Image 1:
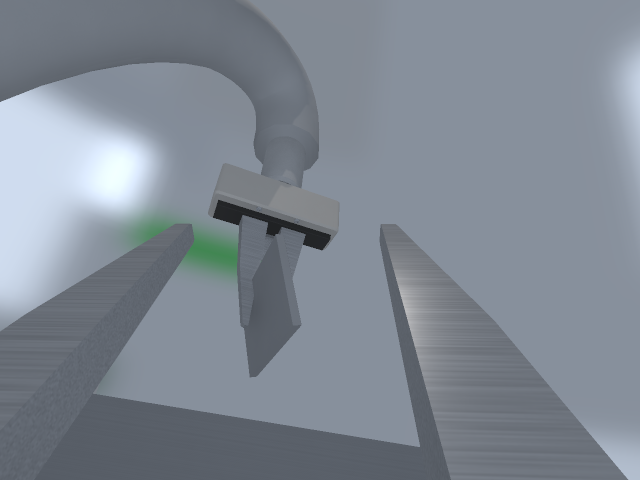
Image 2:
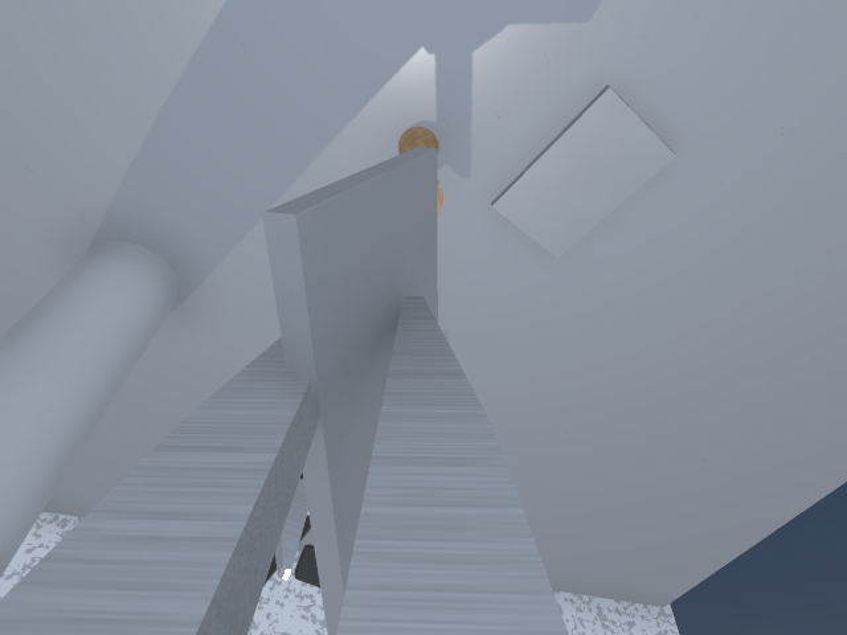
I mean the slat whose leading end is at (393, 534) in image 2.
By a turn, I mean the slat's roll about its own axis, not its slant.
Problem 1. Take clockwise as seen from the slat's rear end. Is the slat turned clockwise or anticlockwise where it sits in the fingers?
Clockwise
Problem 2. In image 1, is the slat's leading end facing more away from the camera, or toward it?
Toward
